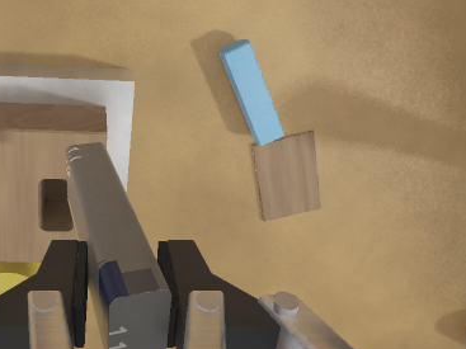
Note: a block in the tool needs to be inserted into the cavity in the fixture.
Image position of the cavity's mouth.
[56, 206]

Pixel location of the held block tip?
[86, 174]

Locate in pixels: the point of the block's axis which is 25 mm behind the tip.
[103, 225]

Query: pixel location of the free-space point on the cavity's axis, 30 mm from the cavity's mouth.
[48, 255]

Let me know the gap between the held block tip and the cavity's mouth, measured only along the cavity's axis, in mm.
28.5

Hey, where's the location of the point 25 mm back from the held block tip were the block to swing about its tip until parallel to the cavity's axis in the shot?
[84, 221]

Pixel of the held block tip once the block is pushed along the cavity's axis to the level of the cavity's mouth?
[88, 137]

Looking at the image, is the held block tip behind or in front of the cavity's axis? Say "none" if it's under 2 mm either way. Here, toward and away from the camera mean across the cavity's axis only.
In front

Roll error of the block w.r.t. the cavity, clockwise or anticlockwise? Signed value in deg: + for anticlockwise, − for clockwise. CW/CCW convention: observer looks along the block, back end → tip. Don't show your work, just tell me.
3

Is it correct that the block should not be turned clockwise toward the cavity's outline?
No

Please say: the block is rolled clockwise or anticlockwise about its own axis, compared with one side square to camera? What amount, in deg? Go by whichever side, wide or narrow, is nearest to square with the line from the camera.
14° clockwise

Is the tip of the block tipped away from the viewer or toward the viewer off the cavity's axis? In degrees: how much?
3° toward

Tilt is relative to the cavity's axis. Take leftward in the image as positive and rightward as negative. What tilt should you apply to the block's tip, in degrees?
-12°
